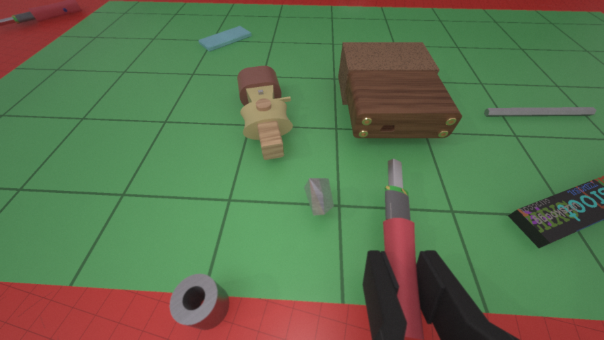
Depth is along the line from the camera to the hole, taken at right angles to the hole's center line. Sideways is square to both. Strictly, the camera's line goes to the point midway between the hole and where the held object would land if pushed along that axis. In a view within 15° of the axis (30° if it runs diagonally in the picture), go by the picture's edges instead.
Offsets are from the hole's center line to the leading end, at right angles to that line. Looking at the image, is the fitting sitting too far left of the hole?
Yes
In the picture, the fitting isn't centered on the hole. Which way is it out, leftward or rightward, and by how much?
Leftward, 1.4 mm
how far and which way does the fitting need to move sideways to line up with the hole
1.4 mm right
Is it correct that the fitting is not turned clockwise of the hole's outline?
No
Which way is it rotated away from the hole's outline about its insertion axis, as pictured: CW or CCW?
CW
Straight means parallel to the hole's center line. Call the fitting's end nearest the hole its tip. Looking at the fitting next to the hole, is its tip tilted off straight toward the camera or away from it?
Its tip is tilted off toward the camera.
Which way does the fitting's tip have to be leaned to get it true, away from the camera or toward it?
Away
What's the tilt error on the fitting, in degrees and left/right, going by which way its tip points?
11° right
